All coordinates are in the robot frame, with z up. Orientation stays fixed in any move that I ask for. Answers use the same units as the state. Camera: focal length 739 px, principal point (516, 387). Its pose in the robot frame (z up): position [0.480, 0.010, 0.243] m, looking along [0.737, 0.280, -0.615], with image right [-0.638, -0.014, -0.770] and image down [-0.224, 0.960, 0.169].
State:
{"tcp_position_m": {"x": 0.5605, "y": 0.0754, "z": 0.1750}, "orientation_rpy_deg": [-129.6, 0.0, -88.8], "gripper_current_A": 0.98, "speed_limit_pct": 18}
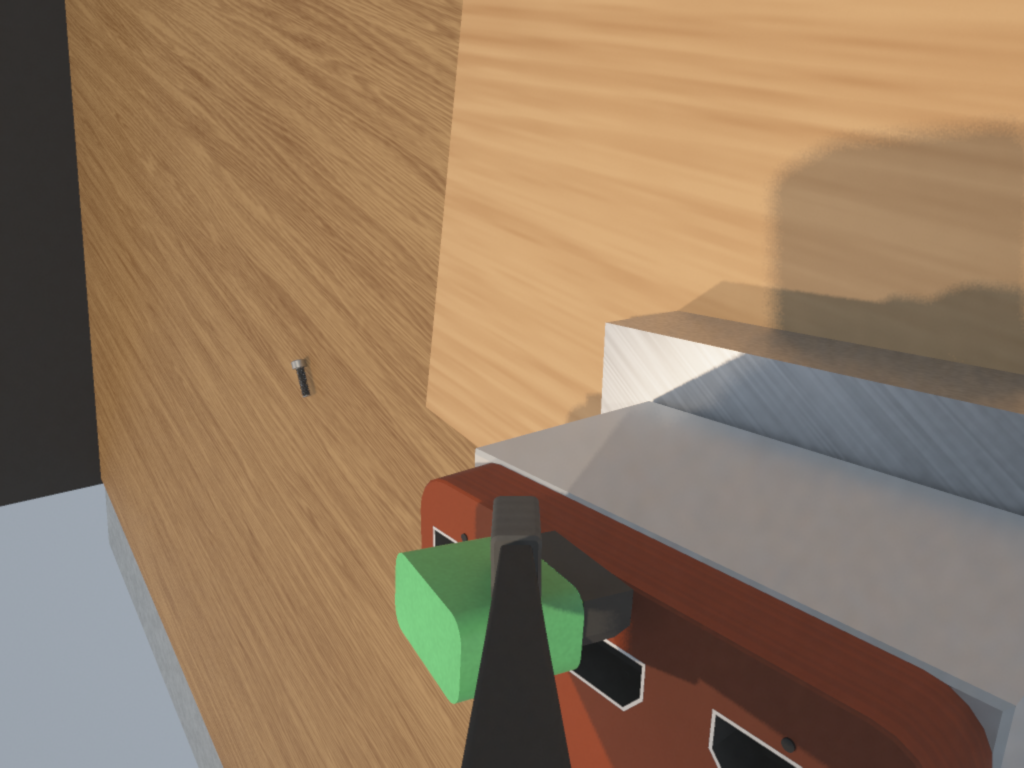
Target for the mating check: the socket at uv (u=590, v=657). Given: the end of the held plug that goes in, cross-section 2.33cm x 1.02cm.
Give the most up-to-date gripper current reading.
0.98 A

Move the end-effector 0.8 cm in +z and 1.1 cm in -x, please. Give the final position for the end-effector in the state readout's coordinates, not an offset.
{"x": 0.5495, "y": 0.0754, "z": 0.1830}

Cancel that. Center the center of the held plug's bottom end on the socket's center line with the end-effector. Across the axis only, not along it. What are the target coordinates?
{"x": 0.5621, "y": 0.0919, "z": 0.1750}
